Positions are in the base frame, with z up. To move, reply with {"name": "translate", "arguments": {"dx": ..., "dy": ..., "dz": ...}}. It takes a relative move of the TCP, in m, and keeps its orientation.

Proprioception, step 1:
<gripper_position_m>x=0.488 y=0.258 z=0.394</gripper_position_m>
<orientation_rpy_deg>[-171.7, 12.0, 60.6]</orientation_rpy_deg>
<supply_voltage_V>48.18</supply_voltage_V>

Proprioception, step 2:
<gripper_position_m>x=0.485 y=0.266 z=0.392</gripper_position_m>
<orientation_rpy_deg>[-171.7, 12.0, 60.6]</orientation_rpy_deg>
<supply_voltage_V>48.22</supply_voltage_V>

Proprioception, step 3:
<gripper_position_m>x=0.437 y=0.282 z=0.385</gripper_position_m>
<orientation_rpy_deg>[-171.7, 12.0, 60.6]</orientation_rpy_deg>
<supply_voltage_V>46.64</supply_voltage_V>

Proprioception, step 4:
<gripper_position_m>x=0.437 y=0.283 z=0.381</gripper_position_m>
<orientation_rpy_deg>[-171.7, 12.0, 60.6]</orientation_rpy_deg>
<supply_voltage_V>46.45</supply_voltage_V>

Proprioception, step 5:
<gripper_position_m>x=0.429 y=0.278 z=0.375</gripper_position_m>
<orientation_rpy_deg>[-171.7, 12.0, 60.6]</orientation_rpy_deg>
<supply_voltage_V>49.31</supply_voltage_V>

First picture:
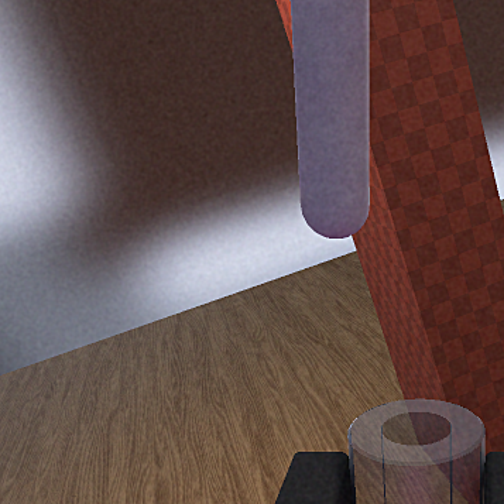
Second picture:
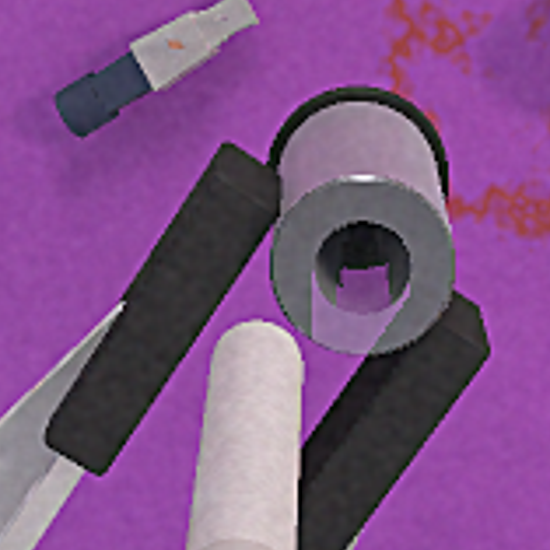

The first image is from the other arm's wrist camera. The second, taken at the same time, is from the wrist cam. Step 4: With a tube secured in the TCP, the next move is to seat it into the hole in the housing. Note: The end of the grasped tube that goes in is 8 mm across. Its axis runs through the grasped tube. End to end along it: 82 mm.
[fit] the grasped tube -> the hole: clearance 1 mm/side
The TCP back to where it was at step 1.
{"name": "translate", "arguments": {"dx": 0.059, "dy": -0.020, "dz": 0.019}}
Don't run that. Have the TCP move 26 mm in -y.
{"name": "translate", "arguments": {"dx": 0.000, "dy": -0.026, "dz": 0.000}}
